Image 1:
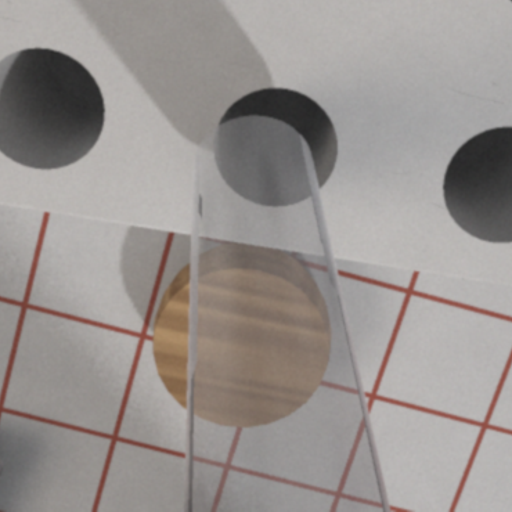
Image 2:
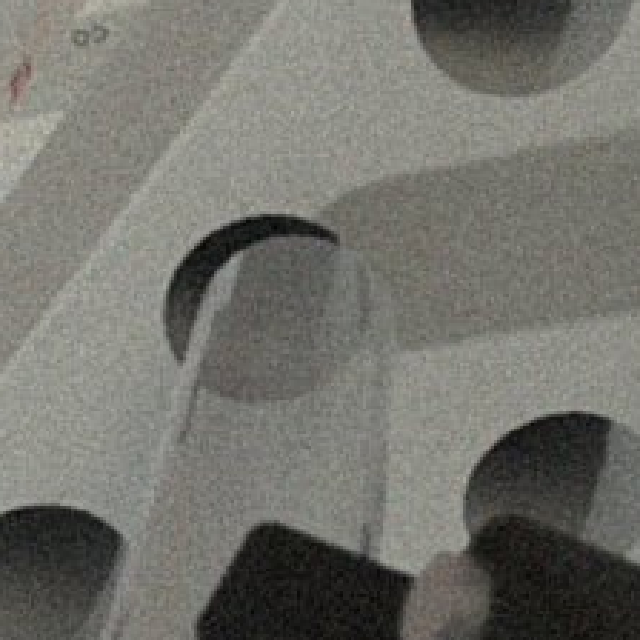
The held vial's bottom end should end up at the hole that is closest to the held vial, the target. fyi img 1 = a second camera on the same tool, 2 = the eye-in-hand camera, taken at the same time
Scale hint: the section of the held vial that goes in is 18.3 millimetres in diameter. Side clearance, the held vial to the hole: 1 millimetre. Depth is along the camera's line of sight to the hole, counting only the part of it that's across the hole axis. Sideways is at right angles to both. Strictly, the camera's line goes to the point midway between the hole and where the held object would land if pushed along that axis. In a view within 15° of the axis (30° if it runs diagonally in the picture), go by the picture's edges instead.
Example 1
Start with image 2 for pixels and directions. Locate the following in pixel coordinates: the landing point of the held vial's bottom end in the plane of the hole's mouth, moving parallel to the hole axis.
(283, 282)
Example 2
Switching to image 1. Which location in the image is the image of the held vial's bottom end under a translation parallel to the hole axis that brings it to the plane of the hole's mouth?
(255, 147)
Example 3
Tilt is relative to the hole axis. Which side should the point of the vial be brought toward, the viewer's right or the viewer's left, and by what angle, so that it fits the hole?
The viewer's right, 6°
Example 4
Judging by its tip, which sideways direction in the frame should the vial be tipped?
Right
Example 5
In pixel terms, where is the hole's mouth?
(275, 148)
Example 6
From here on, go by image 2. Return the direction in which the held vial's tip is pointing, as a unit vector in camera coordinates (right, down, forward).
[0.21, -0.45, 0.87]
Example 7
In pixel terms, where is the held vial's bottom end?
(297, 324)
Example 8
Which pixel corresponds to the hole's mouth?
(266, 311)
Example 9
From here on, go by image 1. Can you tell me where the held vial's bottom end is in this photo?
(252, 166)
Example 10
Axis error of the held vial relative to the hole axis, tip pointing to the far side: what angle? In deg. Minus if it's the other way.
-11
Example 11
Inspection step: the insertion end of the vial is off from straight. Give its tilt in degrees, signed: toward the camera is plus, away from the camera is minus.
11°
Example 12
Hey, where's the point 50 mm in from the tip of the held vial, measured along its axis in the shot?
(276, 407)
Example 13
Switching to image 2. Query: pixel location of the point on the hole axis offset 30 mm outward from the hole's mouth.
(312, 455)
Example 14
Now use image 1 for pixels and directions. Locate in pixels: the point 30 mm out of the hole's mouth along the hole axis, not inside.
(272, 215)
